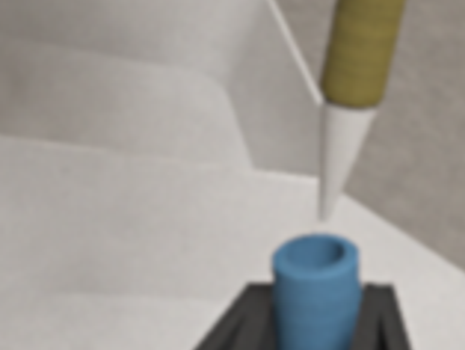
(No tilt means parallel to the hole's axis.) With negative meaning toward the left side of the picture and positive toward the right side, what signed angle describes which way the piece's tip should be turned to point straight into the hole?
+11.8°
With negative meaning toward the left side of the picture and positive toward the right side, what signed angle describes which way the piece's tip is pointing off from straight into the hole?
-11.8°
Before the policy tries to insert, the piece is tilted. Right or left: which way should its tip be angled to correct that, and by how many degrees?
Right, 11.8 degrees
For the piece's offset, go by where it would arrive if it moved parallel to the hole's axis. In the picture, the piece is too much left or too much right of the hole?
Too much right
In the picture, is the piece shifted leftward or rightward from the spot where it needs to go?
It's shifted rightward.
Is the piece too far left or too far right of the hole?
right
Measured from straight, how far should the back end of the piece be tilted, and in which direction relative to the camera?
5.3°, away from the camera
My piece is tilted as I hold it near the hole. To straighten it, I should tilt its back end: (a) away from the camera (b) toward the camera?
a
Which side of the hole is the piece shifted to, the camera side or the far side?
The camera side, 2.9 mm.
